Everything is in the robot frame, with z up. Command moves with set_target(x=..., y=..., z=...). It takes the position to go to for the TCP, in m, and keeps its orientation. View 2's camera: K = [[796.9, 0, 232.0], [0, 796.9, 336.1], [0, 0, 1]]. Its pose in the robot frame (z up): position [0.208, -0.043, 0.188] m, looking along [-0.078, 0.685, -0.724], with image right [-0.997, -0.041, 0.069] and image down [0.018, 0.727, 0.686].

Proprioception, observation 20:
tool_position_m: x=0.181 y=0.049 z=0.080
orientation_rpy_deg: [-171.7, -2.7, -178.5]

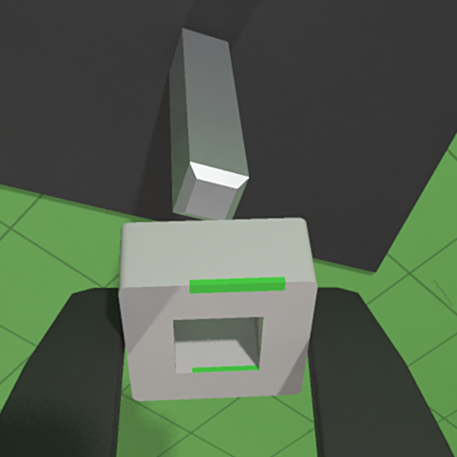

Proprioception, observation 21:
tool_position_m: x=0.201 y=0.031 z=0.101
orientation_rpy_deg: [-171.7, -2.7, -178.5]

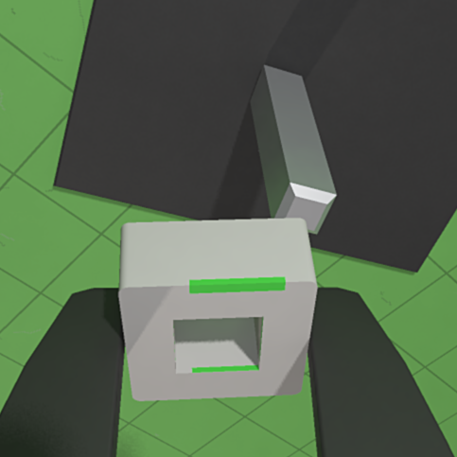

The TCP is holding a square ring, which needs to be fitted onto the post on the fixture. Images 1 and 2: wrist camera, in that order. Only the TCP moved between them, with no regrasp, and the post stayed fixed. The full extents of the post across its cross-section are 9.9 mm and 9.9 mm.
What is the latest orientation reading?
[-171.7, -2.7, -178.5]
